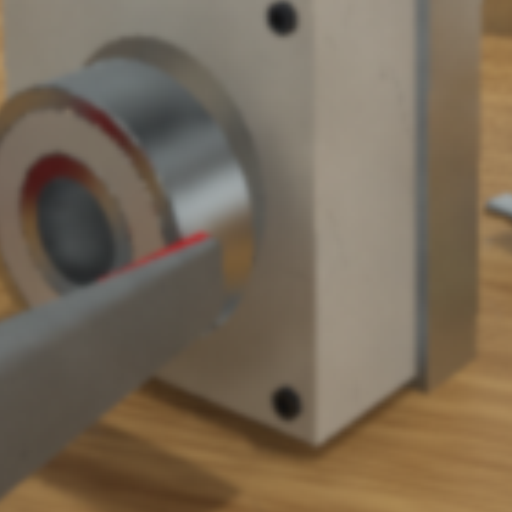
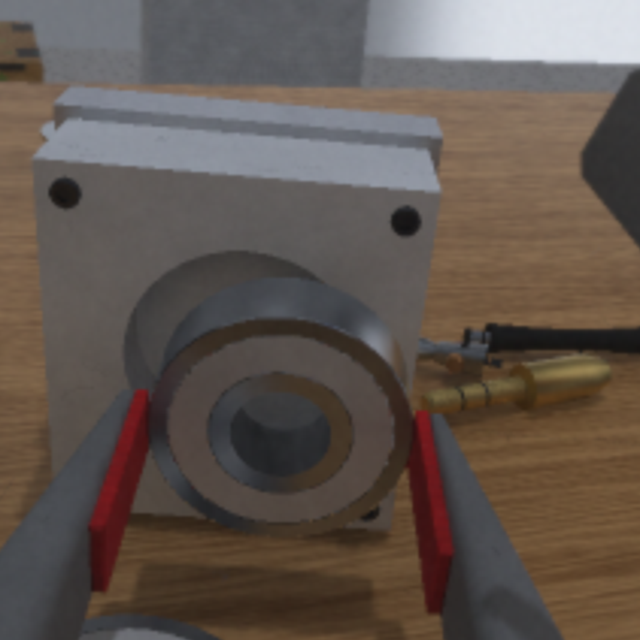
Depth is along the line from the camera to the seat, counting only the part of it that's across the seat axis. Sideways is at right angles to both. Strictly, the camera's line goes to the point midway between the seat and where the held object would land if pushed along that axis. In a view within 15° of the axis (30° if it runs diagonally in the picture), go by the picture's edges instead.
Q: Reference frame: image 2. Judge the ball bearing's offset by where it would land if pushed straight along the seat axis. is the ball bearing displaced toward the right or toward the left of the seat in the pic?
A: toward the right
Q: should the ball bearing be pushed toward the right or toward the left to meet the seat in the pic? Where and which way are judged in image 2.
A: toward the left
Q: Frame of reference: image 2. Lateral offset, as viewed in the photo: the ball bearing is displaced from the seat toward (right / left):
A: Right
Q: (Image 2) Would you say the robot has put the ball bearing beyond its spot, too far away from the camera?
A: No
